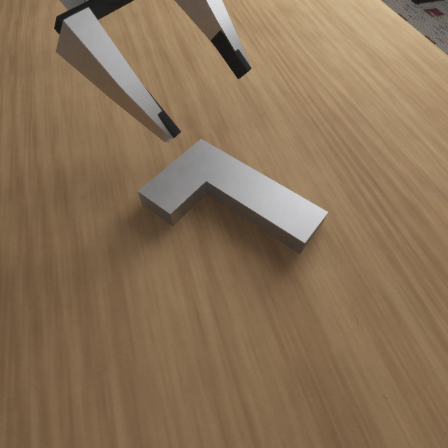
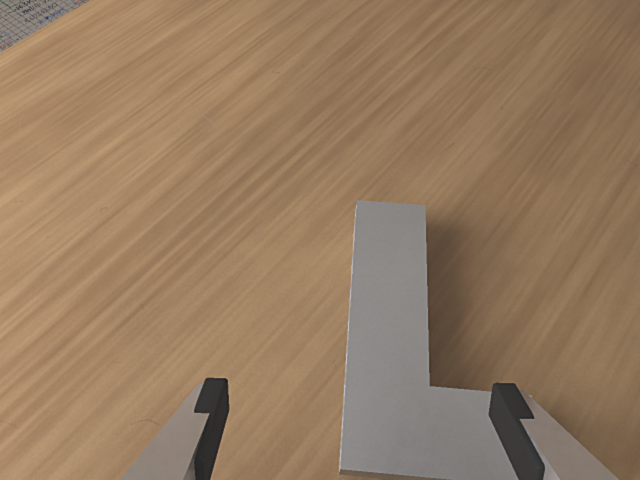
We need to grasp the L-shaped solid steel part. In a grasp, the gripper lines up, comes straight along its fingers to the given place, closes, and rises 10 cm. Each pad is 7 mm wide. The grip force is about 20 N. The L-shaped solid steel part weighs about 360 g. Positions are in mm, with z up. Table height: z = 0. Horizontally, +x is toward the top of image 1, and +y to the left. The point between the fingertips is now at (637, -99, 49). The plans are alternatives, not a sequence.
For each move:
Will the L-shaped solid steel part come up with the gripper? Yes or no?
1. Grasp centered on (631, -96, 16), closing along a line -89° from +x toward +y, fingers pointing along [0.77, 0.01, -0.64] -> No
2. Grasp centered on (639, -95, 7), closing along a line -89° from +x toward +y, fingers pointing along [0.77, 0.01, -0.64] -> No
